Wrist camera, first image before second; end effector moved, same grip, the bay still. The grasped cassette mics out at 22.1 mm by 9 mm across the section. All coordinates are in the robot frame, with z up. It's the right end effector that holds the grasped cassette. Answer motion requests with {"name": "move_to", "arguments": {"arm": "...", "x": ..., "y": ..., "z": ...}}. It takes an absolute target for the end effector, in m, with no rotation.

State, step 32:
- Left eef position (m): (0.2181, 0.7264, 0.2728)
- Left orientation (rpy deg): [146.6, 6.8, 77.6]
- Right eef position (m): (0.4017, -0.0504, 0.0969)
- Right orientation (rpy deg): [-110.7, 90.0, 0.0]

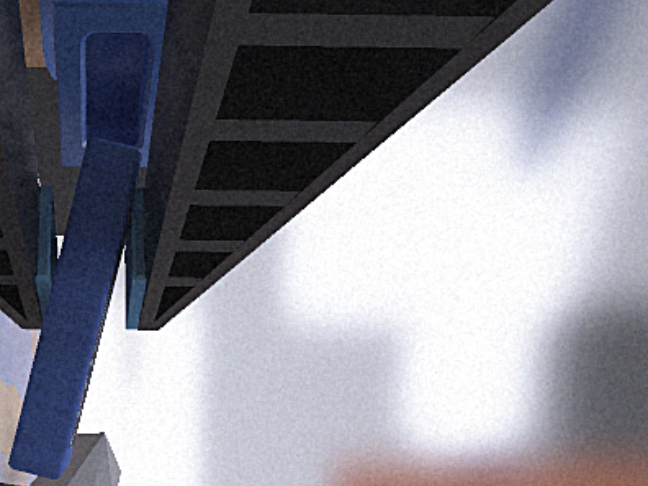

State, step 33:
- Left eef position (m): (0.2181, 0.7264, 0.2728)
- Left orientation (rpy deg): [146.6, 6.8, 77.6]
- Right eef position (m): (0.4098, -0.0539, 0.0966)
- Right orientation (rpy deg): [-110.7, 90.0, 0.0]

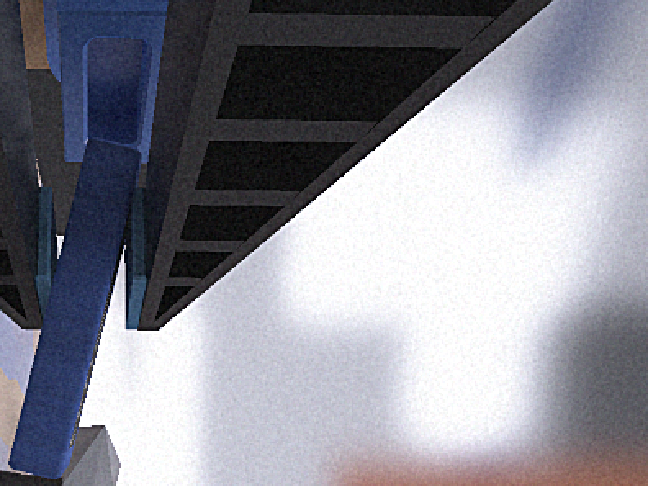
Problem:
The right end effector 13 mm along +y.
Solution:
{"name": "move_to", "arguments": {"arm": "right", "x": 0.4098, "y": -0.0409, "z": 0.0966}}
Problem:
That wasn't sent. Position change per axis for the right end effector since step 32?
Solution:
(0.0081, -0.0035, -0.0003)
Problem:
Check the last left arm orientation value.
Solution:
[146.6, 6.8, 77.6]
